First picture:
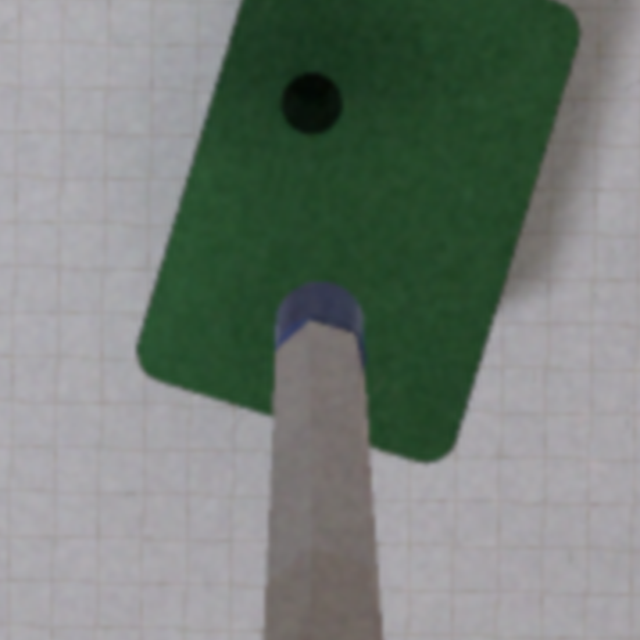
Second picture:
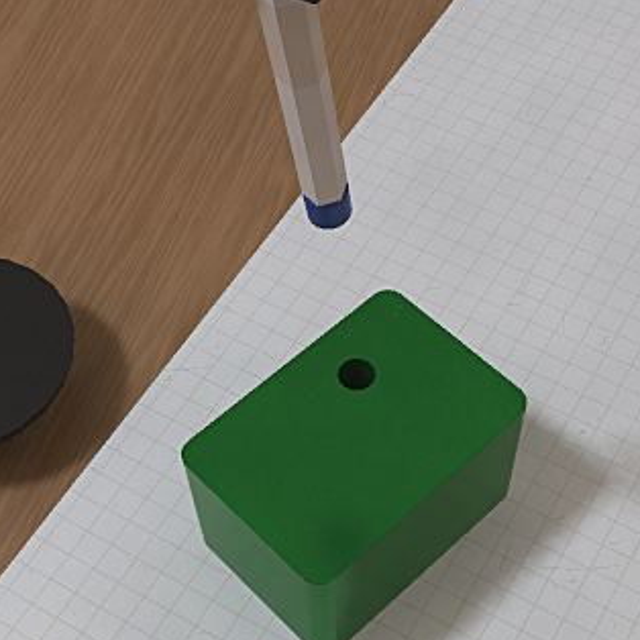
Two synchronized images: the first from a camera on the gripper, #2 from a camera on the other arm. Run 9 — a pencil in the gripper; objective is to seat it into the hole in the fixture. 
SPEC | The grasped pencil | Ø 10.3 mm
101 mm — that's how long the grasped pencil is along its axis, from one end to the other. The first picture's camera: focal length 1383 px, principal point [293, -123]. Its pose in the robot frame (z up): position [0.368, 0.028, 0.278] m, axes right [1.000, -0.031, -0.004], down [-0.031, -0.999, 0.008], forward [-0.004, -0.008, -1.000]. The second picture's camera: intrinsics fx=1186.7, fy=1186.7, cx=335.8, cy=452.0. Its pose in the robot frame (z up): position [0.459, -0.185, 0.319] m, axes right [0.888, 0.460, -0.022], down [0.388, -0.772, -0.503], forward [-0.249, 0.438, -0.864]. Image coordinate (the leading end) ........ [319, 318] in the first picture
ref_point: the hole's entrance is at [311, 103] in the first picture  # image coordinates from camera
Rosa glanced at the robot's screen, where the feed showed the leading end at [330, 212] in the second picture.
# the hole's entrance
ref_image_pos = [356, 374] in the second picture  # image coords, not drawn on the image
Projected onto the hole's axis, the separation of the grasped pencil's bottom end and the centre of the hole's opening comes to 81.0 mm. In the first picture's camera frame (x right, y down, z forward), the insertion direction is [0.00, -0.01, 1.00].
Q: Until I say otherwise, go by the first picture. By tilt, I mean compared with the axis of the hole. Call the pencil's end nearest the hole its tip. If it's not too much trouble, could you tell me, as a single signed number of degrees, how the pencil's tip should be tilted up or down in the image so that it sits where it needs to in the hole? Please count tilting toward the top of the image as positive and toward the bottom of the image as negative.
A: -10°
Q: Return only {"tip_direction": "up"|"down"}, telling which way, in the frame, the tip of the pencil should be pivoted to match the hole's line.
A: {"tip_direction": "down"}
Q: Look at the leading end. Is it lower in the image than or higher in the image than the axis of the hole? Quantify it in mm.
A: lower, 11.6 mm
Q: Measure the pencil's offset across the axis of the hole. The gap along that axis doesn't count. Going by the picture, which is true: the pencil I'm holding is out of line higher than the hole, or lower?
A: lower
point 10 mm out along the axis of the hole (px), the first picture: [312, 113]
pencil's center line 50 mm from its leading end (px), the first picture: [324, 612]
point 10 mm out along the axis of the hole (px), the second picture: [356, 354]
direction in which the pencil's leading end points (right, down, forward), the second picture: [0.11, 0.37, 0.92]
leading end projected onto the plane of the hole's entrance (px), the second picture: [337, 404]
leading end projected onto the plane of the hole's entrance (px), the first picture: [312, 169]
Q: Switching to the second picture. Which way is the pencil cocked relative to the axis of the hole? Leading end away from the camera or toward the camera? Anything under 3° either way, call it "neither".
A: away
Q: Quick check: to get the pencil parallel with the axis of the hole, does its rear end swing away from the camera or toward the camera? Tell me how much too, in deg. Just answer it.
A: away, 8°
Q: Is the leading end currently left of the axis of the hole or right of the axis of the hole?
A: left
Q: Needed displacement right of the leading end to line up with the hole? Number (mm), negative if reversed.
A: 5.7
